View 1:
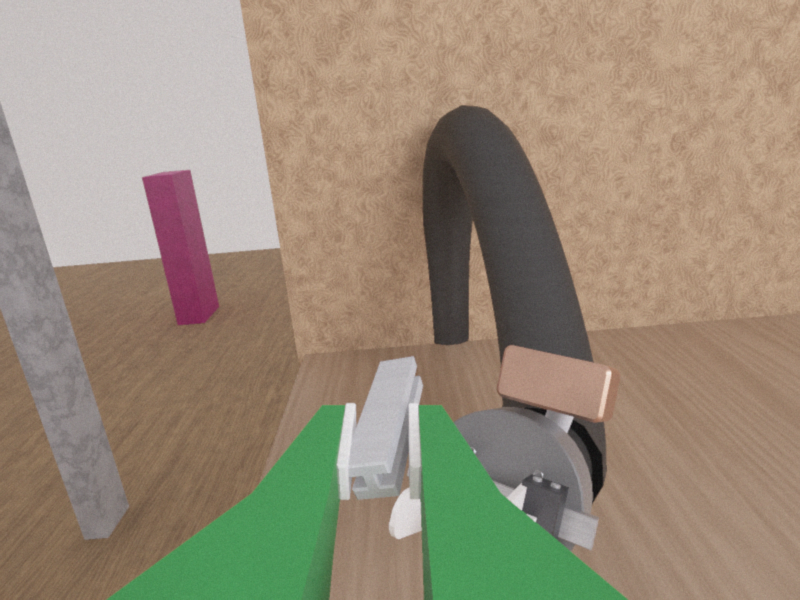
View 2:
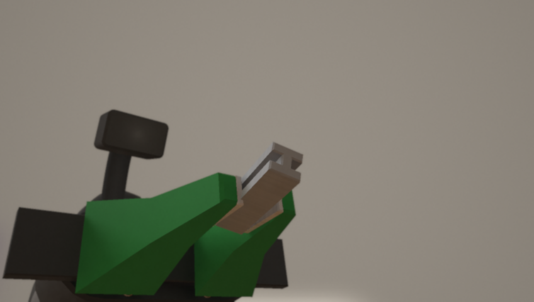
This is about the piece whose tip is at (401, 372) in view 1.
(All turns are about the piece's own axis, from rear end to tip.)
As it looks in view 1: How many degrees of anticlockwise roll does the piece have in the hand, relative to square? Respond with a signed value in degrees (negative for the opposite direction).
16
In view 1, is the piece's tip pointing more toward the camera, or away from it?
away
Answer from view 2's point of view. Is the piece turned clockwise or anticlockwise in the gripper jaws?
clockwise
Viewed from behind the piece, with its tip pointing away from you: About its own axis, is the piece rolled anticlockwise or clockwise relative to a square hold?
anticlockwise
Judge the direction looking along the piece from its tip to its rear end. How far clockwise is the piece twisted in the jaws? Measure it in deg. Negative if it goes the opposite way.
16
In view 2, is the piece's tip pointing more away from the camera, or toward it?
toward
